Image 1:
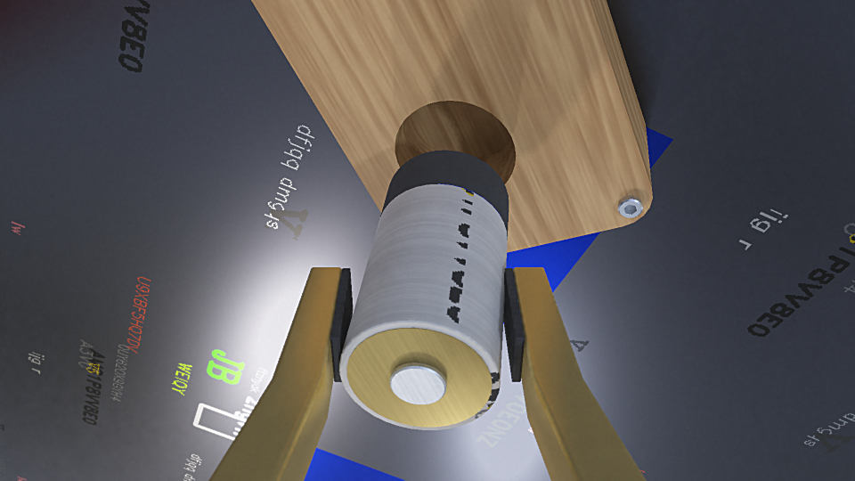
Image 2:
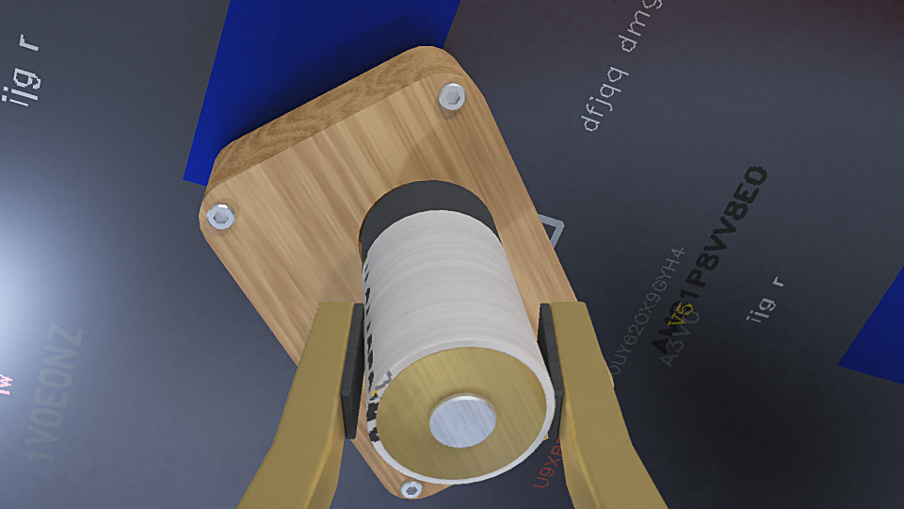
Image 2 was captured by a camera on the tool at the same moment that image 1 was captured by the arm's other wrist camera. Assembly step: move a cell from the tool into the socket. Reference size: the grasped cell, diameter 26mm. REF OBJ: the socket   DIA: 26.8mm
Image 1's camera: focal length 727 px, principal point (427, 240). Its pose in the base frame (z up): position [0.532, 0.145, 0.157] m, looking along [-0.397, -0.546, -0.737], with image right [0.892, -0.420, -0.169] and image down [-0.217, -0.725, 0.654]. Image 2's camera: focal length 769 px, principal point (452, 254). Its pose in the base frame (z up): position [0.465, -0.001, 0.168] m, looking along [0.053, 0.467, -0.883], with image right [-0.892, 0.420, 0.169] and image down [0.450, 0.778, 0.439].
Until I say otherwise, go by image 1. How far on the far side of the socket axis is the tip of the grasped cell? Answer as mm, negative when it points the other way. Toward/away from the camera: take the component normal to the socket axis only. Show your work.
Image 1: tip at (447, 201), socket at (454, 154)
Image 2: tip at (429, 241), socket at (423, 241)
Let g be the gap along the axis, d the offset away from image 1's camera, and s the offset to the right in image 1
s ≈ 1.0 mm
In image 1 it looks 10.1 mm out along the axis: 0.58 g + 0.81 d = 10.1
In image 2 it looks 0.3 mm out along the axis: 0.44 g - 0.81 d - 0.38 s = 0.3
Solving: g = 10.6 mm, d = 4.9 mm
Answer: 4.9

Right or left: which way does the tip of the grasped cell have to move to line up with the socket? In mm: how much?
left, 1.0 mm

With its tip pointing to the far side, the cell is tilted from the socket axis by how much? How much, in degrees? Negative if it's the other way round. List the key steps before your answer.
If it were straight, the cell would be seen about 39° from end-on
It's seen about 35° from end-on
Its tail end leans 39 - 35 = 4° to the near side, so its tip points to the far side
Answer: 4

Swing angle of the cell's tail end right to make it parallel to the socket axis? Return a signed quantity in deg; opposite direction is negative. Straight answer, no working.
-2

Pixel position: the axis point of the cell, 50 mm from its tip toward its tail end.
(418, 380)

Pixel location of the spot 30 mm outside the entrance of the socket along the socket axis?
(432, 244)

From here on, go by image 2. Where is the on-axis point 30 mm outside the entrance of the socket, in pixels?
(446, 315)

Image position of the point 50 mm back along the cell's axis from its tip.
(462, 417)

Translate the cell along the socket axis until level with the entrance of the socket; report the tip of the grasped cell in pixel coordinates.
(421, 219)

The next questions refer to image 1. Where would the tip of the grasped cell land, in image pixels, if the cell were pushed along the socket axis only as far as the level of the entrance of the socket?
(454, 172)

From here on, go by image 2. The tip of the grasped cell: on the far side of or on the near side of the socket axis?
near side
